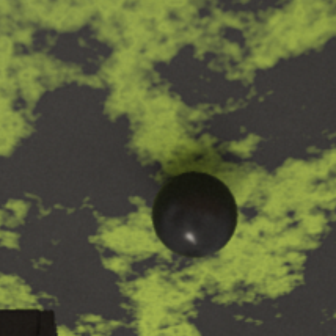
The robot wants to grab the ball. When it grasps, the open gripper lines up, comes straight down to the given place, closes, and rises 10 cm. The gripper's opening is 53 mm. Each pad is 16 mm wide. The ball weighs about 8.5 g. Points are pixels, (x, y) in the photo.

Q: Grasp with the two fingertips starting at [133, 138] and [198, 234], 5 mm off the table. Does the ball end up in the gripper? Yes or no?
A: Yes
